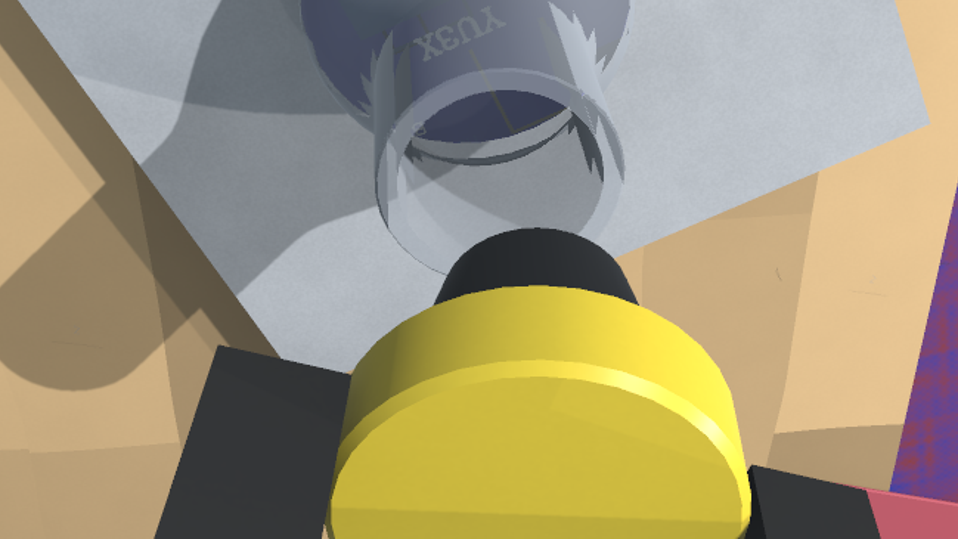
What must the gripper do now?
Tilt the held plug's back end 7° right and 3° closer to the camera, pivoting on its leading end. Move the held plug 1.5 mm left and 3.6 mm farther from the camera. Then guide it straight in.
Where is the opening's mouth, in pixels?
x=501, y=182
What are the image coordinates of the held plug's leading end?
x=536, y=303
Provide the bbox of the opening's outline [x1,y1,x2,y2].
[397, 90, 603, 267]
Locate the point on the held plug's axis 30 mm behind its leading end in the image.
x=536, y=508
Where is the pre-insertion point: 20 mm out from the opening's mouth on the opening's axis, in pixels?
x=515, y=262
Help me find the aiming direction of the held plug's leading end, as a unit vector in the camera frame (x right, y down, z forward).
[0.00, -0.54, 0.84]
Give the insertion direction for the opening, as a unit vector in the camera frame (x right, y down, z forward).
[-0.12, -0.49, 0.86]
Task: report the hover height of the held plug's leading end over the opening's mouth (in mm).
33.8 mm
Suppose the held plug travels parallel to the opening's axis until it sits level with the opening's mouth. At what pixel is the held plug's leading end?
x=507, y=159
